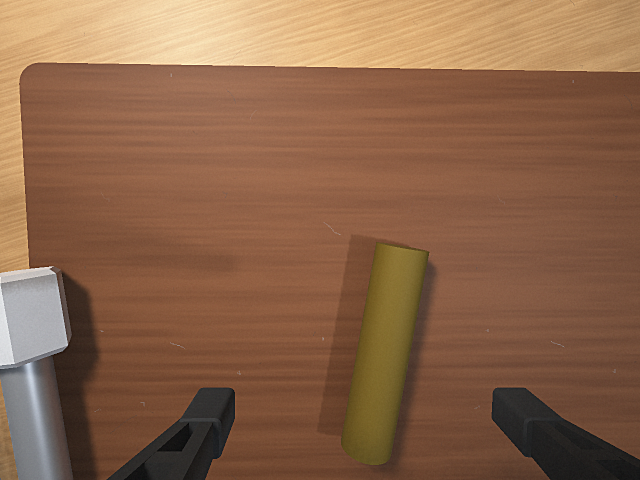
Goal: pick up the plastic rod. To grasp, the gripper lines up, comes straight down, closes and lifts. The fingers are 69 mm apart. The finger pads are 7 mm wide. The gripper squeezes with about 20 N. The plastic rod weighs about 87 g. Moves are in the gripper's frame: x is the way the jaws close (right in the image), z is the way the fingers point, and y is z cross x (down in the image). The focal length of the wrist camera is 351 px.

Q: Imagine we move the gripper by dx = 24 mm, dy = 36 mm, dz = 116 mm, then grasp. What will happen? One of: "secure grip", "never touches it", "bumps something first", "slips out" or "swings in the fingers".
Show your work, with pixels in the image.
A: Open fingertips: (317, 357) and (430, 357)
Their height above the table: 16 mm
Way in: clear.
The fingers overlap it by 16 mm from their tips.
Width at the pads: 32 mm
Once gripped, the pads press on it about 10° from head-on.
Weight: about 87 g
Center of mass: (383, 348), 6 mm horizontally from the middle of where it's gripped
The pads can hold that.
Answer: secure grip

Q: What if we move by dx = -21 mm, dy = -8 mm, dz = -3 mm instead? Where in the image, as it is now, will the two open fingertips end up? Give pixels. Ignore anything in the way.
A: (151, 382) and (420, 382)

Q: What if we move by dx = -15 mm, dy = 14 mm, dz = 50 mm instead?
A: (225, 371) and (393, 371)
